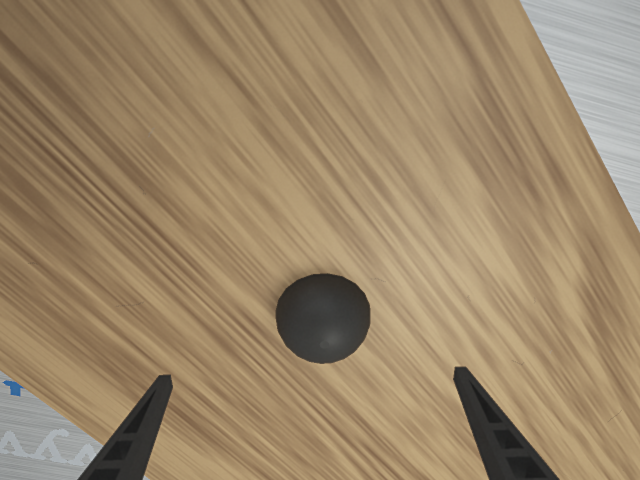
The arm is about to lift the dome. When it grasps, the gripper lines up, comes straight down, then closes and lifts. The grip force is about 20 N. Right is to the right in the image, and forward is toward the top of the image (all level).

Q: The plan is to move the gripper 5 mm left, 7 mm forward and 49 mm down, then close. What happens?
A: A finger catches its edge, and pushes it aside.
